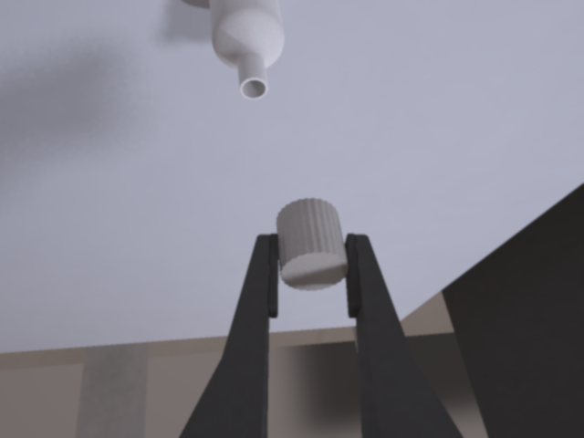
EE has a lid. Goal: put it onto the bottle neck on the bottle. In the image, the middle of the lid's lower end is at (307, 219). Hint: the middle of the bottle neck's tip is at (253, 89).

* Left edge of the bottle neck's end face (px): (239, 91)
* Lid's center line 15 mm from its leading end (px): (312, 258)
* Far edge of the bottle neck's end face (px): (255, 99)
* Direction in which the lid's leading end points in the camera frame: [-0.08, -0.75, 0.66]
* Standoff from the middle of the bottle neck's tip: 76 mm
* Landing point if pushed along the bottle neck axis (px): (279, 54)
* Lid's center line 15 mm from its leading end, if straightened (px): (314, 263)
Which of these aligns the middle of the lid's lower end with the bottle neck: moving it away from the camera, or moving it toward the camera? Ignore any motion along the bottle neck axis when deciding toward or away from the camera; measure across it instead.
Away
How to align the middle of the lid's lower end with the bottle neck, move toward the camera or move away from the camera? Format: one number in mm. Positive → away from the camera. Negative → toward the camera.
+16
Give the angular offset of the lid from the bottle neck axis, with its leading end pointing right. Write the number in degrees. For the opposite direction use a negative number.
+2
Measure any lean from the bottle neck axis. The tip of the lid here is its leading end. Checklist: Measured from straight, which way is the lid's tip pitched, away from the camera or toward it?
The tip is pitched 11° away from the camera.
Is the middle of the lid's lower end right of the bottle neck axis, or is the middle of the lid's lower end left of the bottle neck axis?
Right
